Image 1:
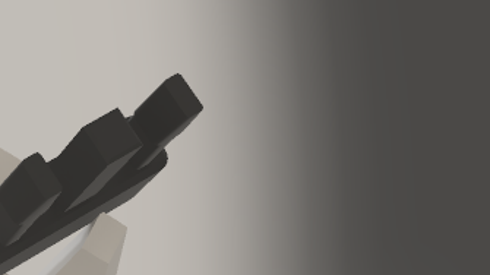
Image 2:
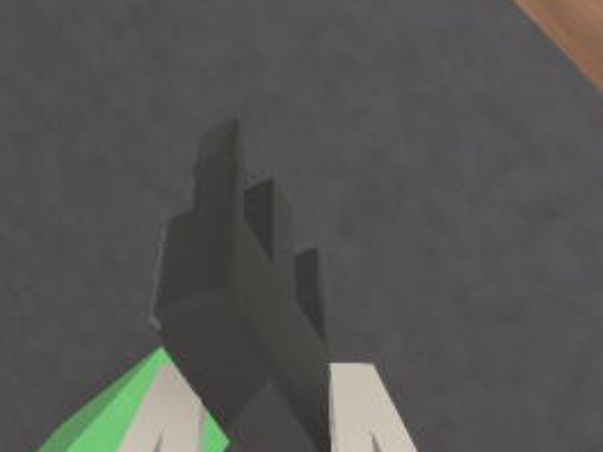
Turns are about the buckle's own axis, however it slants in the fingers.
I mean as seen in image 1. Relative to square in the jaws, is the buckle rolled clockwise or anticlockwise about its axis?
Clockwise
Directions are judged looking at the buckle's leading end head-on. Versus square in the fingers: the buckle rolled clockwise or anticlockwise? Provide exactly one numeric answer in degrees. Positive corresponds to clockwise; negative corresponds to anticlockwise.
28
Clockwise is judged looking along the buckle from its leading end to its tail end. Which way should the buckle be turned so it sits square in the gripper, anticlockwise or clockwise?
Anticlockwise
